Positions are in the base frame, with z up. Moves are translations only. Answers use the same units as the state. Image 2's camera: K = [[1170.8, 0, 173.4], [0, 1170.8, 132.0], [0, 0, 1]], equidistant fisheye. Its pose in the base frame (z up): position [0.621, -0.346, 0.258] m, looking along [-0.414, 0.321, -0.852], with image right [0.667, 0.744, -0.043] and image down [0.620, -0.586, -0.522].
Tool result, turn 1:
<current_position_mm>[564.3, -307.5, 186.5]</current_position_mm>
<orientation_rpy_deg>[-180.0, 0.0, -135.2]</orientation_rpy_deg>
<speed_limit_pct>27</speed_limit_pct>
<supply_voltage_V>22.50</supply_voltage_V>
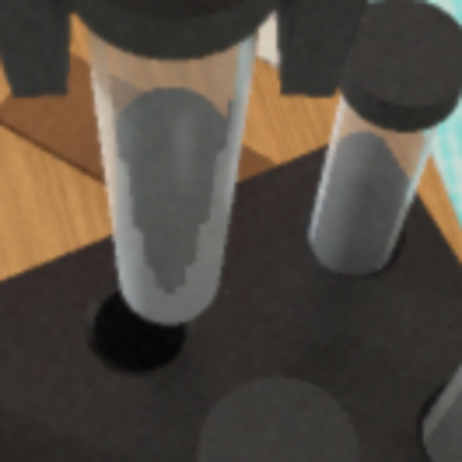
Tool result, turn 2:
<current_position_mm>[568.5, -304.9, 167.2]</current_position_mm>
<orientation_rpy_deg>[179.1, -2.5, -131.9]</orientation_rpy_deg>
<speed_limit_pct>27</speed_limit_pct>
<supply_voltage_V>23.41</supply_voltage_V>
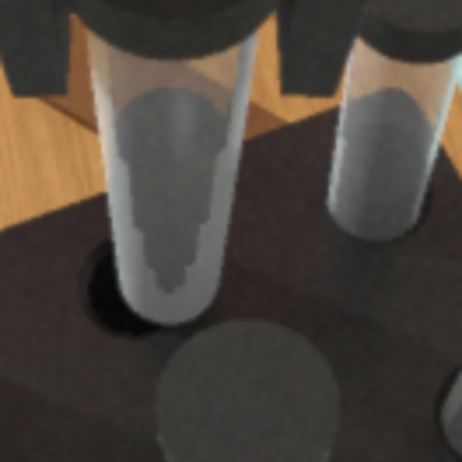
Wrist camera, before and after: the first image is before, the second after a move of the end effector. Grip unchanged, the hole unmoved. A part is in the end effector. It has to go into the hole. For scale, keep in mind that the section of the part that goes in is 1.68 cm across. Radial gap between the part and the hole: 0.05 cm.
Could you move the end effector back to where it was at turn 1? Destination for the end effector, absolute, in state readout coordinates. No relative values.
[564.3, -307.5, 186.5]
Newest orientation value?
[179.1, -2.5, -131.9]
